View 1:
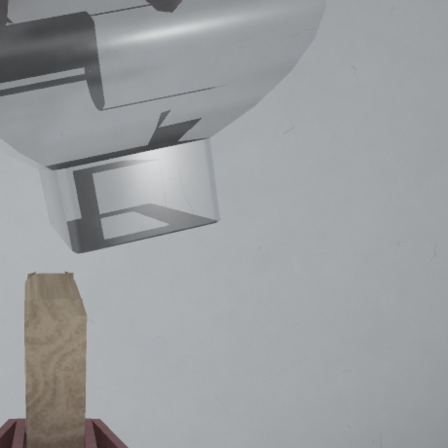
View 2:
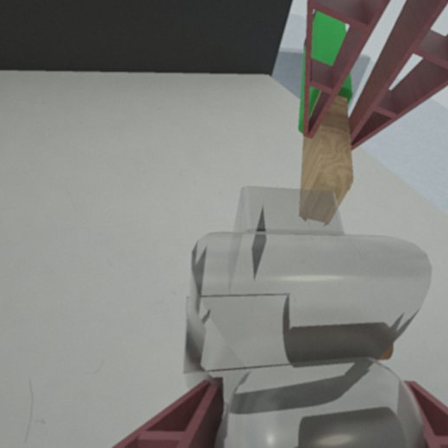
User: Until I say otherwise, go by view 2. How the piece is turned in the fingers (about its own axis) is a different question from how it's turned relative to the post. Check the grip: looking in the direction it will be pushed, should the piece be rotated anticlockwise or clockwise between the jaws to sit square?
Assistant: It should be rotated anticlockwise between the jaws.
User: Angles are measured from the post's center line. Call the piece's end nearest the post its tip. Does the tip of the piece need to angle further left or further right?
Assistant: Further right
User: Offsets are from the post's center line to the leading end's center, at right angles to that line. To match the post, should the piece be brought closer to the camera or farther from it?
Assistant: Farther
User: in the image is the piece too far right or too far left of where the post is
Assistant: too far left
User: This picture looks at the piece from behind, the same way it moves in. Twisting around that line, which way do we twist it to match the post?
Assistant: Clockwise.
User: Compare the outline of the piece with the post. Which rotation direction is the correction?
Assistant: Clockwise
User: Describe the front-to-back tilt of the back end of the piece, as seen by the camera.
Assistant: Leaning away from the camera
